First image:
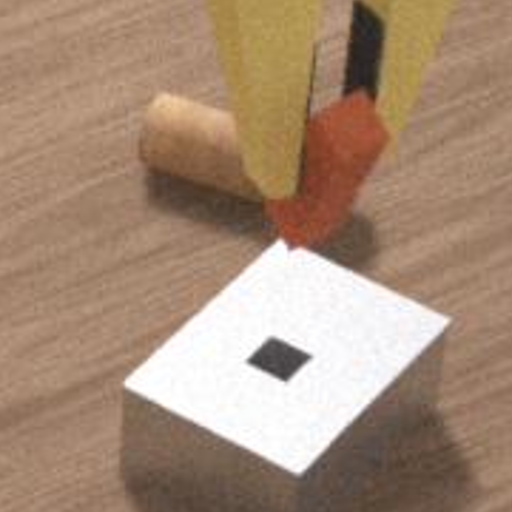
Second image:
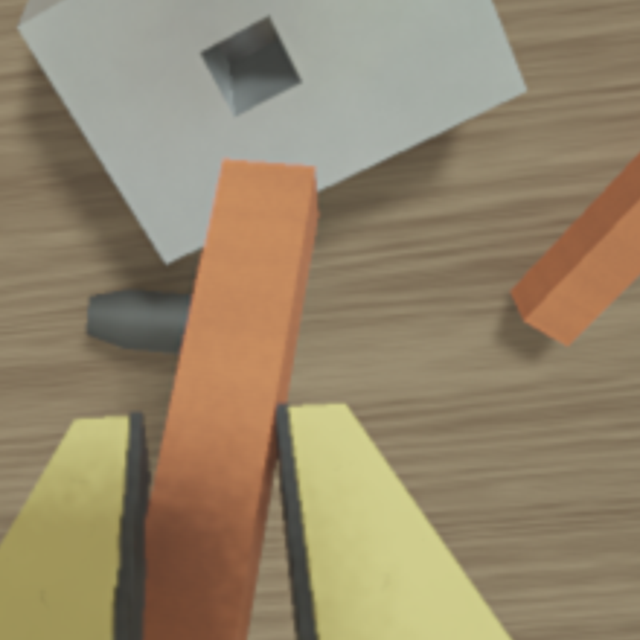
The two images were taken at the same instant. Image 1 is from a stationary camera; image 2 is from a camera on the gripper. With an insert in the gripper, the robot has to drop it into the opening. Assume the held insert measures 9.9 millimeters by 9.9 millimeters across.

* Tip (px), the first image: (299, 219)
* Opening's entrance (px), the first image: (278, 359)
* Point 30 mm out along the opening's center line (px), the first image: (291, 243)
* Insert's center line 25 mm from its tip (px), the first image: (321, 180)
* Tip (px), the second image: (271, 188)
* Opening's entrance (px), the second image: (251, 67)
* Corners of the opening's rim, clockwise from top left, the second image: (198, 52), (269, 14), (303, 82), (234, 117)
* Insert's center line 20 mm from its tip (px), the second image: (240, 352)
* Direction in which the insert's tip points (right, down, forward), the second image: [0.20, -0.90, 0.39]
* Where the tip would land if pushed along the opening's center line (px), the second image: (254, 74)
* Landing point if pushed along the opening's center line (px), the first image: (283, 361)

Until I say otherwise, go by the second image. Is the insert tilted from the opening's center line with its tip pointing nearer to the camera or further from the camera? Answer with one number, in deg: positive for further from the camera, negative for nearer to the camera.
-31

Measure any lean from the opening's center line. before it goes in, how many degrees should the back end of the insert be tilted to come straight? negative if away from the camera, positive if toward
+31°

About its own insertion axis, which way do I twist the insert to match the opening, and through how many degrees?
Counterclockwise, through 24 degrees.

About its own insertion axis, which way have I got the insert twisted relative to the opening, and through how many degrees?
Clockwise, through 24 degrees.

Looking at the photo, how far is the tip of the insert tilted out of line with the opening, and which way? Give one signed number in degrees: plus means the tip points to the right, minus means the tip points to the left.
16°

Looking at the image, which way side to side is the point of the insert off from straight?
Right

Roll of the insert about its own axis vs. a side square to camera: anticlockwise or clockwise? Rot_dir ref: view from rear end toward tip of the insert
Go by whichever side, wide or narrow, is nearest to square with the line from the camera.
Anticlockwise

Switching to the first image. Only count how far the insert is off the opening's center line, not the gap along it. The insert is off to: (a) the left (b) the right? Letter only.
b

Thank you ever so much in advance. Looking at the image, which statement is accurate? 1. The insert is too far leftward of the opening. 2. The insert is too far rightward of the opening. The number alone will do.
2
